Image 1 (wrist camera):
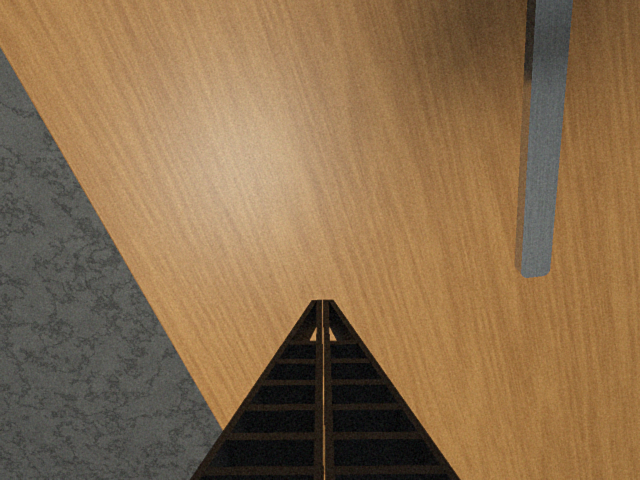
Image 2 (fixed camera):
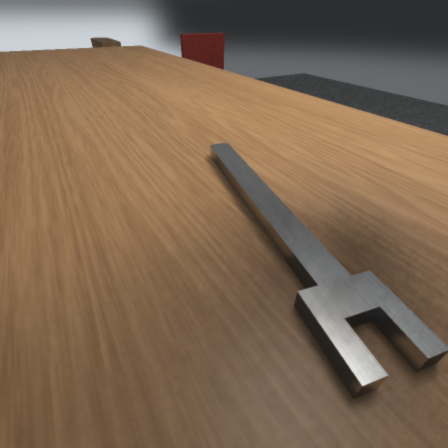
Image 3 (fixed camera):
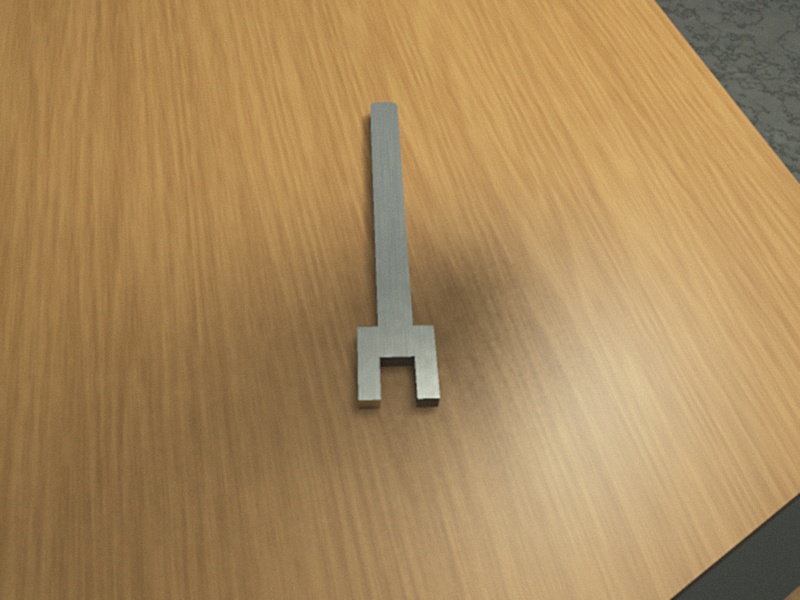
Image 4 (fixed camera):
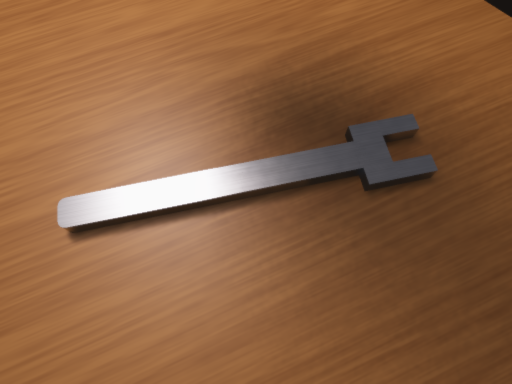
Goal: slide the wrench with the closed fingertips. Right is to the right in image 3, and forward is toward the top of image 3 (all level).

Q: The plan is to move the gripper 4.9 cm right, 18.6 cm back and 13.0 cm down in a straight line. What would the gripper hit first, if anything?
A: Nothing
